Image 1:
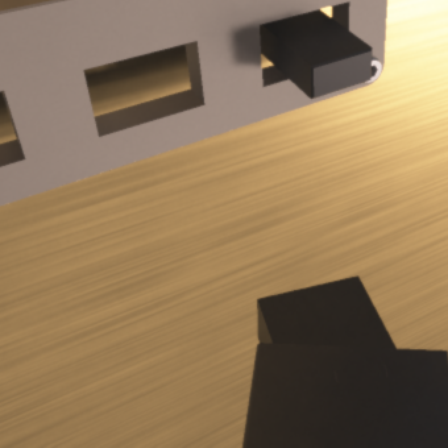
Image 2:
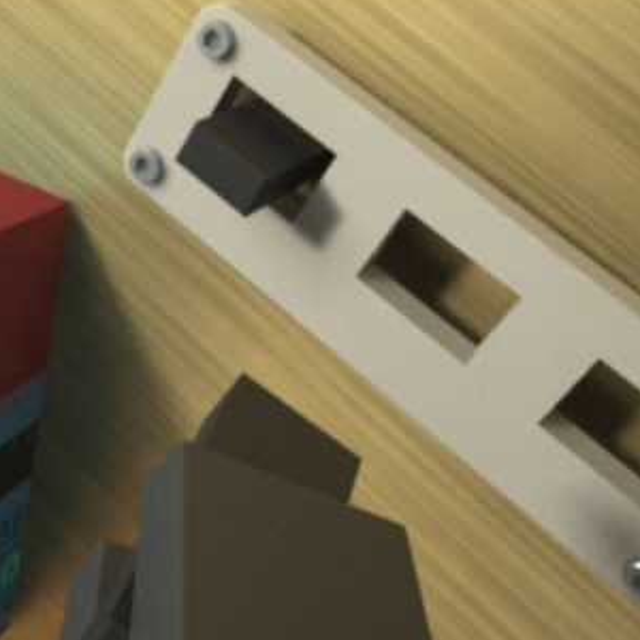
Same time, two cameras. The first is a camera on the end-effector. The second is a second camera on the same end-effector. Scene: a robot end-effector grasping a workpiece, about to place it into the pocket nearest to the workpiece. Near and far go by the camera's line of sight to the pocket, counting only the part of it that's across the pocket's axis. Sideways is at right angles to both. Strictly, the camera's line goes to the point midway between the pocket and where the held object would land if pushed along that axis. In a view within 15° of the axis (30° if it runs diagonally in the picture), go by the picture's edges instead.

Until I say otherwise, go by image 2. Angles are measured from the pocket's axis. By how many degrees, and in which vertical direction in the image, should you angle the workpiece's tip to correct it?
7° down
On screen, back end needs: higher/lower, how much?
Higher, 7°
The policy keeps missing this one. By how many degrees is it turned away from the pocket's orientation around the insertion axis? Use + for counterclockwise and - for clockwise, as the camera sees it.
-3°
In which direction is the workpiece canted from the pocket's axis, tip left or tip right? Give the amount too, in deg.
left, 10°
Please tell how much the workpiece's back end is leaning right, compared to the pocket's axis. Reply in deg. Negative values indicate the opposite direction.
10
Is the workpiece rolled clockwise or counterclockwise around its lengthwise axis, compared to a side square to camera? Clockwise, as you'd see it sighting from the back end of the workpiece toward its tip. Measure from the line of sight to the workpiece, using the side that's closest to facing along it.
clockwise
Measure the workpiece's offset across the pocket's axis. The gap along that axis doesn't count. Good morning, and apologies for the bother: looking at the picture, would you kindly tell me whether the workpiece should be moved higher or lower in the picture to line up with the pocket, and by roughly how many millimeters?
Lower, by 5 mm
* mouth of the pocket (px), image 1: (148, 88)
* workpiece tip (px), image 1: (307, 304)
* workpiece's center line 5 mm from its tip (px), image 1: (318, 330)
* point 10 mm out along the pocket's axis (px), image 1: (166, 112)
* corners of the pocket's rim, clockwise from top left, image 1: (83, 69), (197, 40), (204, 105), (98, 137)
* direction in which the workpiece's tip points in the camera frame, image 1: [-0.35, -0.53, 0.77]
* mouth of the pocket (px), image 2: (435, 287)
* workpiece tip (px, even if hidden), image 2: (283, 435)
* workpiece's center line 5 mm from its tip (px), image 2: (270, 465)
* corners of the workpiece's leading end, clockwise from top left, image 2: (245, 374), (357, 456), (320, 494), (212, 415)
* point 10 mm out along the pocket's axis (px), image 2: (416, 309)
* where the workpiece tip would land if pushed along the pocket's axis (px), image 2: (446, 259)
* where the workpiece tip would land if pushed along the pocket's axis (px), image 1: (158, 107)
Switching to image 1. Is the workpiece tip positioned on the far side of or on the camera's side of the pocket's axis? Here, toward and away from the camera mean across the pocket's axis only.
far side
